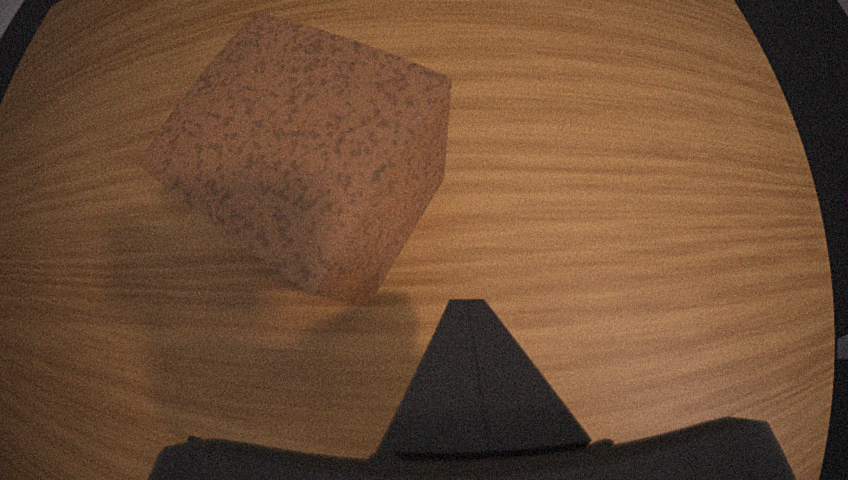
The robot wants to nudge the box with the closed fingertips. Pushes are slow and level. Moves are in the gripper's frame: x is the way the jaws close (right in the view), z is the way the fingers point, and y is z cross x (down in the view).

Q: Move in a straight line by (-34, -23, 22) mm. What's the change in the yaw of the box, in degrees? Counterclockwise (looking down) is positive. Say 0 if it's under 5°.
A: 0
